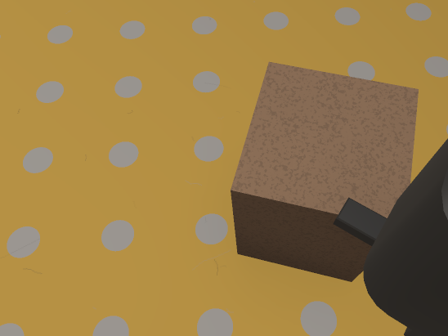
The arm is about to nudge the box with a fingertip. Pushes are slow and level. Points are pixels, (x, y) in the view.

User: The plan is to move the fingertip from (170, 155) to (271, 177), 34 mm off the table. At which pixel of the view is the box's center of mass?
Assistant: (314, 183)

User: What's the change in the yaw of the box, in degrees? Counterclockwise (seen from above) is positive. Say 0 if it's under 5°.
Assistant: 0
